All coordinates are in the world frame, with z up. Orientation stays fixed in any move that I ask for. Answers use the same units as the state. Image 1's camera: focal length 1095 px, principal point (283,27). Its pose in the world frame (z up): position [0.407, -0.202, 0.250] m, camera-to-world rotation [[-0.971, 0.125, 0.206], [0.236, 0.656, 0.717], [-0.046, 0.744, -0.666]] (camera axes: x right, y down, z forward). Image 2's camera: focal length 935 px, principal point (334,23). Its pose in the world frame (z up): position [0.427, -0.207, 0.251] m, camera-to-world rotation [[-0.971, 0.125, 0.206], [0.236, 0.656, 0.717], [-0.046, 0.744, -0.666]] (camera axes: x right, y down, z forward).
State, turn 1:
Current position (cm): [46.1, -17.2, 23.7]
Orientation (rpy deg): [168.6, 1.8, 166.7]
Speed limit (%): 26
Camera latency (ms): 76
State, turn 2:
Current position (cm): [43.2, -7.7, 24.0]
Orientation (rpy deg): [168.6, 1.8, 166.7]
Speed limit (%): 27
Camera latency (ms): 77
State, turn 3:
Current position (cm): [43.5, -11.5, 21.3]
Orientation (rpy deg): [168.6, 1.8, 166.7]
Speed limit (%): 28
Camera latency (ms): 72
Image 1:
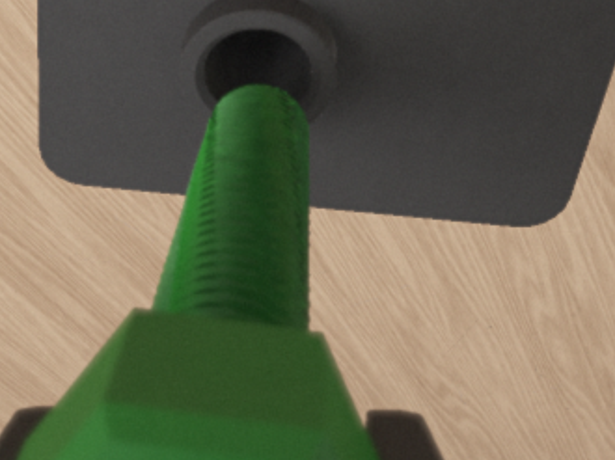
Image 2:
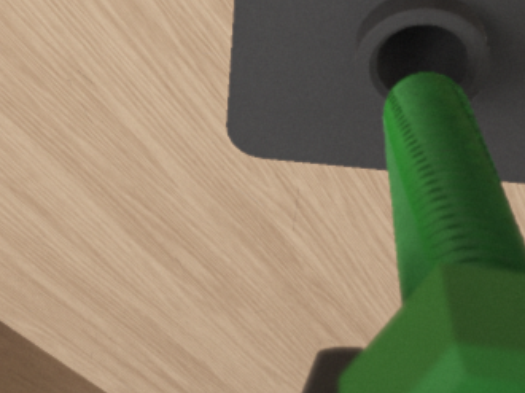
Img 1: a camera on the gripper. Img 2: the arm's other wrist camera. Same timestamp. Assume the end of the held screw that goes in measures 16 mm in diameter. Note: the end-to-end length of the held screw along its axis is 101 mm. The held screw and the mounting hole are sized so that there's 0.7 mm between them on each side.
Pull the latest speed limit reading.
28%
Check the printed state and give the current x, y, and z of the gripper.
[43.5, -11.5, 21.3]
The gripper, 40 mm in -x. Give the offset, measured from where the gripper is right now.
[-4.0, 0.0, 0.0]
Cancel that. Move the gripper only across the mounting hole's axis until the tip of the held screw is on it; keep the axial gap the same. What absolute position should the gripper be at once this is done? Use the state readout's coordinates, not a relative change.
[43.4, -11.9, 21.2]
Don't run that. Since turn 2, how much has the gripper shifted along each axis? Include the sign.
[0.3, -3.8, -2.7]
